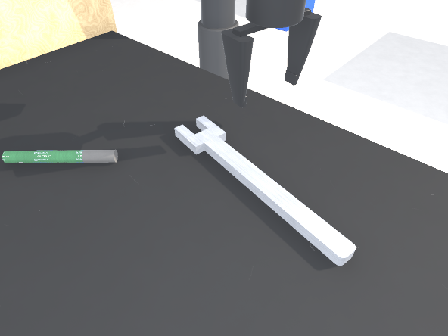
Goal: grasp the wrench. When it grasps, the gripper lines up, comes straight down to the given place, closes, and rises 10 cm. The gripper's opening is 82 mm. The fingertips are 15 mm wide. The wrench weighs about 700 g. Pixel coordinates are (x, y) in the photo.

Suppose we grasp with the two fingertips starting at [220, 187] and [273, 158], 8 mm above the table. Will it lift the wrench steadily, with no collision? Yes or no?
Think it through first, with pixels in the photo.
Way in: clear.
The fingers overlap it by 5 mm from their tips.
Width at the pads: 22 mm
Once gripped, the pads press on it head-on.
Weight: about 700 g
Center of mass: [246, 172], 2 mm horizontally from the middle of where it's gripped
The pads can hold that.
Answer: Yes
